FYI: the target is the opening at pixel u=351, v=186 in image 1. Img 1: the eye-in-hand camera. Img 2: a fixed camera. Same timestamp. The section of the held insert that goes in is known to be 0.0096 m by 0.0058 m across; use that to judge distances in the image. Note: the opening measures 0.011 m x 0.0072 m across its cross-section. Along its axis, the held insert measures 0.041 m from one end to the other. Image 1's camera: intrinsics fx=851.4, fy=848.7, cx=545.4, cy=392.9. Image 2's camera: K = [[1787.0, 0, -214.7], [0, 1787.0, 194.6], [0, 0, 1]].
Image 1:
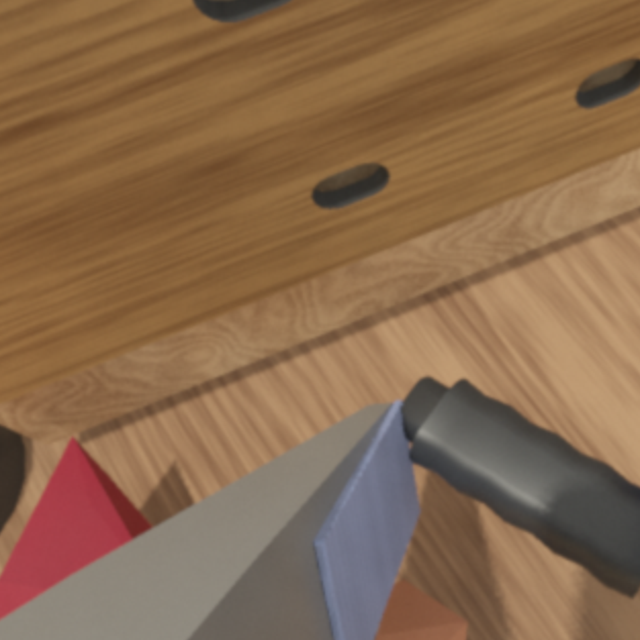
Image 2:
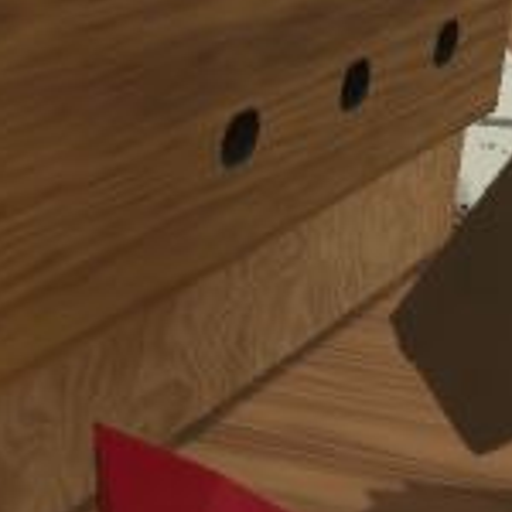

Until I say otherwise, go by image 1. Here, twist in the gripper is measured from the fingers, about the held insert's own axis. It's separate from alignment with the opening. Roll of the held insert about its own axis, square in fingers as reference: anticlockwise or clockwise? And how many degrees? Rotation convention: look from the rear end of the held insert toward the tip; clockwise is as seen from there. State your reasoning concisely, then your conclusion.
Across its tip, its midline runs from (391, 428) to (428, 377)
Square in the fingers, that would run from (392, 428) to (428, 377)
So it's rolled about 1° clockwise
Answer: clockwise, 1°
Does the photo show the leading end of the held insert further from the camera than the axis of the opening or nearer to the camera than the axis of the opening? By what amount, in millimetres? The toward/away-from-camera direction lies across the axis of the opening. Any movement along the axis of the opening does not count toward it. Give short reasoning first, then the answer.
Image 1: tip at (410, 402), opening at (351, 186)
Image 2: tip at (407, 332), opening at (240, 138)
Let g be the gap along the axis, d the offset away from image 1's camera, and s the offset to the right in image 1
s ≈ -3.1 mm
In image 1 it looks 30.7 mm out along the axis: 0.79 g + 0.62 d + 0.01 s = 30.7
In image 2 it looks 18.3 mm across the axis (down is positive): 0.98 d - 0.2 s = 18.3
Solving: g = 24.7 mm, d = 18.0 mm
Answer: further, 18.0 mm
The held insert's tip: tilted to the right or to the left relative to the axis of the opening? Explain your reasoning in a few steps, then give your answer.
Tip at (410, 402)
30 mm back along its center line: (588, 512)
If it were straight, that would be at (485, 599)
The difference has a component of 127.5 px to the right
At about 7.55 px/mm, that's 127.5 / 7.55 = 16.9 mm
Its rear end leans asin(16.9 / 30) = 34° that way, so its tip points to the left
Answer: left
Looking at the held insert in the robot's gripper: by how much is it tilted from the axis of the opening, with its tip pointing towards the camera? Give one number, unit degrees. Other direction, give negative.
-2
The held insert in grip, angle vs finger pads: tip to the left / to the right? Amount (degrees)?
left, 54°
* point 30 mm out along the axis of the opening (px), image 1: (425, 374)
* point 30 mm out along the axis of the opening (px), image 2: (486, 189)
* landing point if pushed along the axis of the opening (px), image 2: (210, 281)
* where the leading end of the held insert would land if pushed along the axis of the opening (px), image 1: (357, 263)
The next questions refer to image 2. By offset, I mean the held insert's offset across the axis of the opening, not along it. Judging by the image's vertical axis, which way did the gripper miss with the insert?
Down
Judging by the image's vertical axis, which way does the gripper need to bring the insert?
Up
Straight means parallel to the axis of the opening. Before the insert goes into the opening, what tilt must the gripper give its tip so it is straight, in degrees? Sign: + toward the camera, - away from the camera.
-33°
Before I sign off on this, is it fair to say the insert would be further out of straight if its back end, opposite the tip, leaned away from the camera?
Yes
